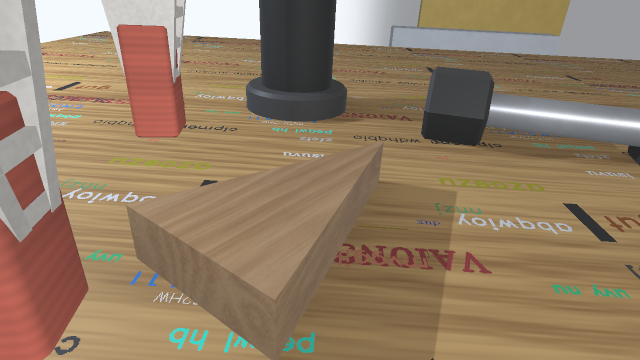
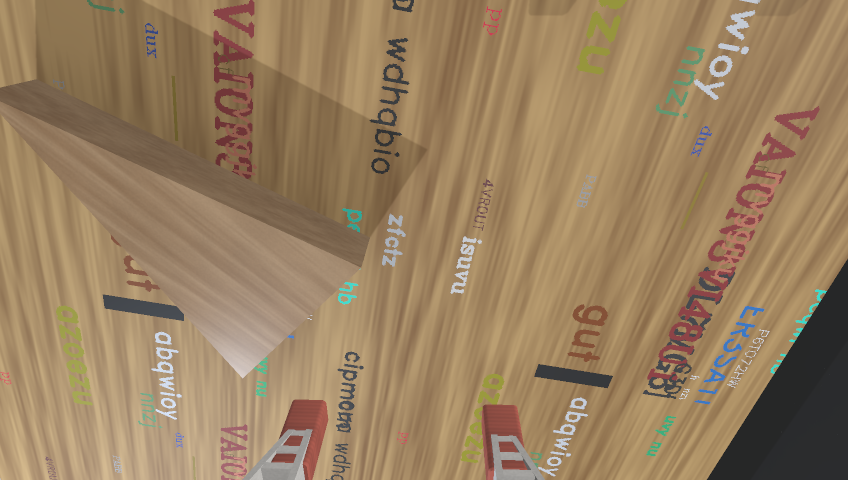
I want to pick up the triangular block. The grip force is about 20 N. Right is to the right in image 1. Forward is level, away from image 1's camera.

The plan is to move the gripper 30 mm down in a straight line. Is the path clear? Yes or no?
Yes
